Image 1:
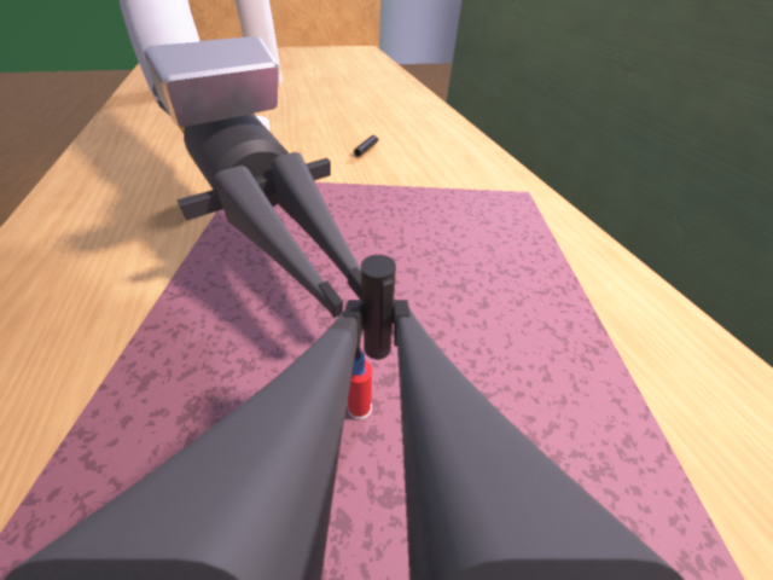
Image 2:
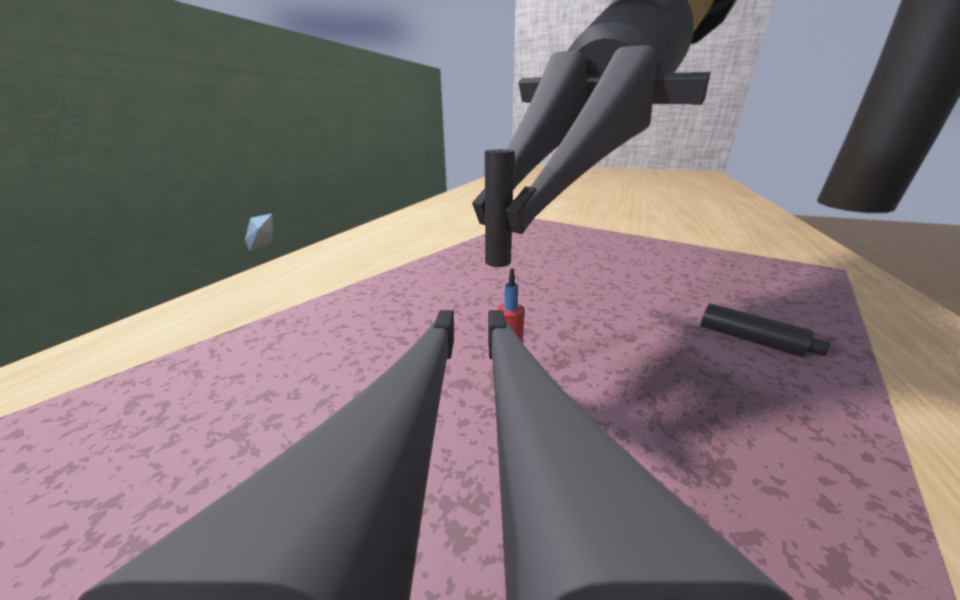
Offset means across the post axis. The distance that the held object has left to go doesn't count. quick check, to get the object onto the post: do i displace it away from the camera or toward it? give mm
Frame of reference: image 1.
away from the camera, 1.8 mm
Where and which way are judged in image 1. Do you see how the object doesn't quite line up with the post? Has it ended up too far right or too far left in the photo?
It's ended up too far right.
